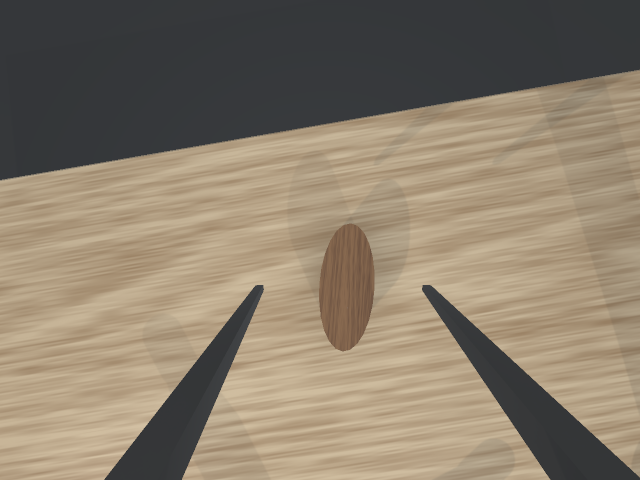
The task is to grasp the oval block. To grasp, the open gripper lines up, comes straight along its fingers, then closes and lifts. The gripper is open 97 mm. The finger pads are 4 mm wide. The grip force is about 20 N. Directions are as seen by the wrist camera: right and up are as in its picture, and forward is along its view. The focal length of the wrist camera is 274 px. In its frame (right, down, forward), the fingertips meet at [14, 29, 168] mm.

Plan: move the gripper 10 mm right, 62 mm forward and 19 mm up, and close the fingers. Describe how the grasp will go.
It's held firmly, and lifts cleanly.

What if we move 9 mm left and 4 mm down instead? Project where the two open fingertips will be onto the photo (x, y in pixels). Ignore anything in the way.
[249, 293] and [407, 293]

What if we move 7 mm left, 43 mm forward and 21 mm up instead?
[265, 250] and [391, 250]

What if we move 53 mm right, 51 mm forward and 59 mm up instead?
[343, 202] and [465, 201]

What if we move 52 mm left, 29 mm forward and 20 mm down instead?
[199, 308] and [333, 308]

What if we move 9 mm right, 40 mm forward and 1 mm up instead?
[286, 277] and [414, 277]

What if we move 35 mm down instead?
[263, 344] and [422, 345]

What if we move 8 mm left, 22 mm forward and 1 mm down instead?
[259, 283] and [398, 283]

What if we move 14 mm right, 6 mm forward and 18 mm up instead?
[287, 257] and [441, 256]
